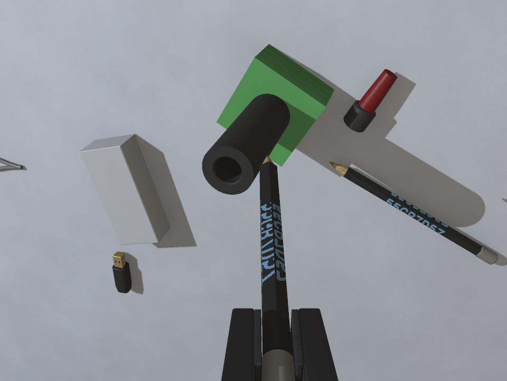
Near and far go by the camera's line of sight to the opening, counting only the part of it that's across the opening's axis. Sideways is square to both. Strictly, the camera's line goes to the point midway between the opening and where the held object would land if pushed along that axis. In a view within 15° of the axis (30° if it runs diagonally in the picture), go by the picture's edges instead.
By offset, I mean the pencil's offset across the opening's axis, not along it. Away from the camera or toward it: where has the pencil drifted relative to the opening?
Toward it
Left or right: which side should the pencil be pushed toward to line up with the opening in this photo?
left
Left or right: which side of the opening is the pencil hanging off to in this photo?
right
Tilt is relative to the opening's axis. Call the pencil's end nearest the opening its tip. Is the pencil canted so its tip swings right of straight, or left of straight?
Left
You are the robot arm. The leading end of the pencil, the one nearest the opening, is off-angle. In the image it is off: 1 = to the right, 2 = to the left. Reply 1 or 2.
2
